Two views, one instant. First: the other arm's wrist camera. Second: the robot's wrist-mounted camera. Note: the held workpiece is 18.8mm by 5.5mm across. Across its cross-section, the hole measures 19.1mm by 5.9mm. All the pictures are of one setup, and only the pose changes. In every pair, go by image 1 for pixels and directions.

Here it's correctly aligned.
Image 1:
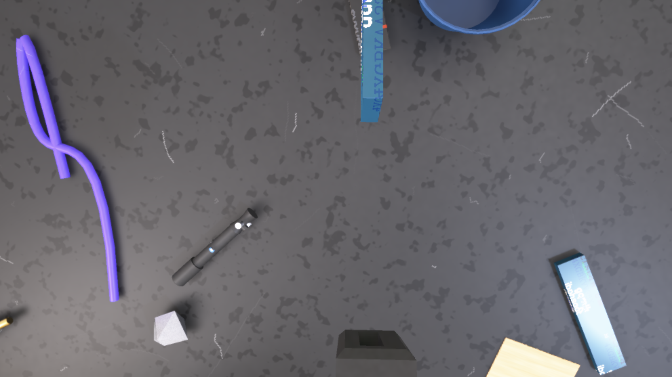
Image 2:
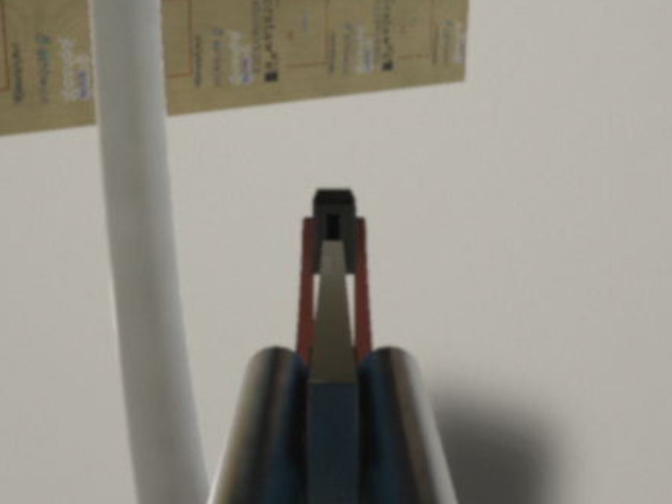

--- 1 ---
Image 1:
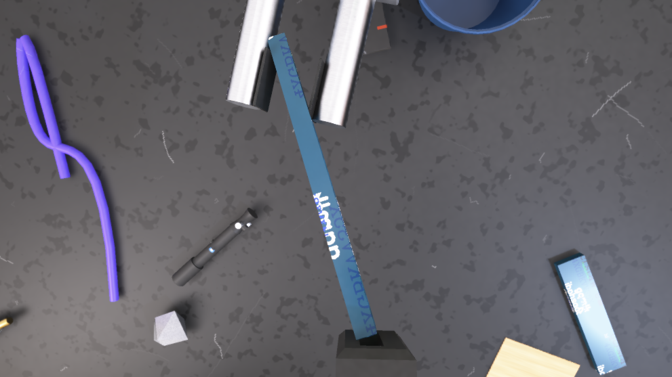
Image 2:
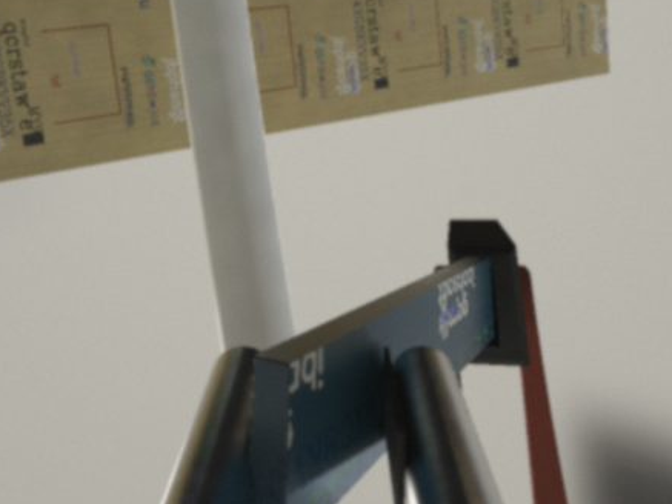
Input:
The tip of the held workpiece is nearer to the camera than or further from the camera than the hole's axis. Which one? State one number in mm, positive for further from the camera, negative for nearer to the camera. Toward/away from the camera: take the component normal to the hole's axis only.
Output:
+3.0

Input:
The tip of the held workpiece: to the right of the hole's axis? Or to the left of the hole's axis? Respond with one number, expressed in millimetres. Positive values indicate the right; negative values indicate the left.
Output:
-0.9

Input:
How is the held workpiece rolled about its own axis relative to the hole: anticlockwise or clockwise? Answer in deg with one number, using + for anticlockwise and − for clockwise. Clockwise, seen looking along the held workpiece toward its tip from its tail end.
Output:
-2

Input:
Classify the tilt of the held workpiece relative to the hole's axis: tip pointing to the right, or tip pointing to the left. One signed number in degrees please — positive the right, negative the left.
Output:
+18

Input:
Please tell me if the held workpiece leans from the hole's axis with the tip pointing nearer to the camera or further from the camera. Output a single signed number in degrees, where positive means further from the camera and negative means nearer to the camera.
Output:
-1

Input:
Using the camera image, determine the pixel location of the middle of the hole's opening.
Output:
[369, 338]

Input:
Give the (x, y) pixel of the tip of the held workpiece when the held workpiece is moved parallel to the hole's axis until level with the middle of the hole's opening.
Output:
[366, 336]

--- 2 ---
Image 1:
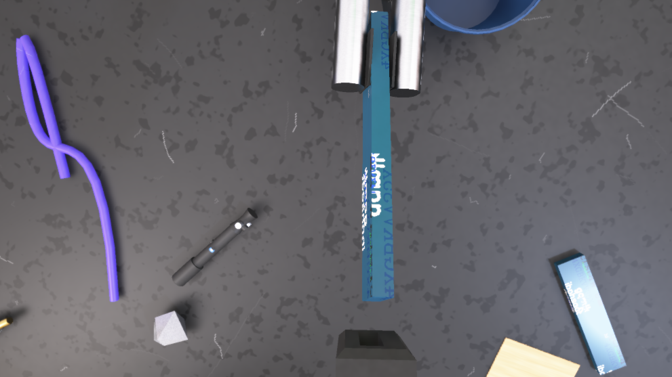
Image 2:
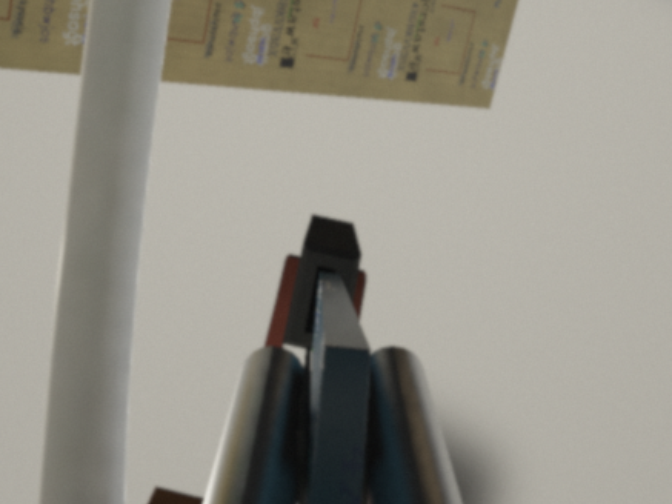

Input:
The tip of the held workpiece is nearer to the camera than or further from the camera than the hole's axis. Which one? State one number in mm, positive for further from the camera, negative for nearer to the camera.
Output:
+0.8

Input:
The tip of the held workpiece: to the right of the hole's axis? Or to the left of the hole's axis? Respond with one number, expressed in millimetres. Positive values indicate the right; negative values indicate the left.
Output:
+1.8

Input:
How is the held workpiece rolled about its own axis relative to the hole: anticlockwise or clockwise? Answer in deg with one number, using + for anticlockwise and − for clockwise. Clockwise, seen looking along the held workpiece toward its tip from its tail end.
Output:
+6

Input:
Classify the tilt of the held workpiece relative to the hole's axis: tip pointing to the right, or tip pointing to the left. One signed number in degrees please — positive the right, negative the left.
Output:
0

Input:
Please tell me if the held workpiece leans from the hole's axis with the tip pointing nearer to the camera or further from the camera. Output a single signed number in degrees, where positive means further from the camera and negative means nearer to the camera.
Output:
-8

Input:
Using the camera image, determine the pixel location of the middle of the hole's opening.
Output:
[369, 338]

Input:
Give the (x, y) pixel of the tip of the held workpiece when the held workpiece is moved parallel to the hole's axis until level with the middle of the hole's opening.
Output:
[376, 338]
